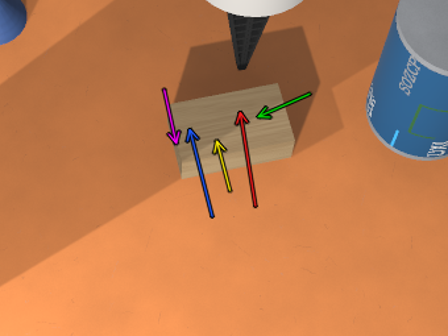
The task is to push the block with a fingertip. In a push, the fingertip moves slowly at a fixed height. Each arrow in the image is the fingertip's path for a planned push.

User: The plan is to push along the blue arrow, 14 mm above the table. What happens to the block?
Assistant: It slides, and turns clockwise by about 35° (seen from above).

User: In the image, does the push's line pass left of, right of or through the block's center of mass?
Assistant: Left of it

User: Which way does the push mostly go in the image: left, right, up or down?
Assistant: up

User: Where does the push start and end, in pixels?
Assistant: From [212, 216] to [189, 129]
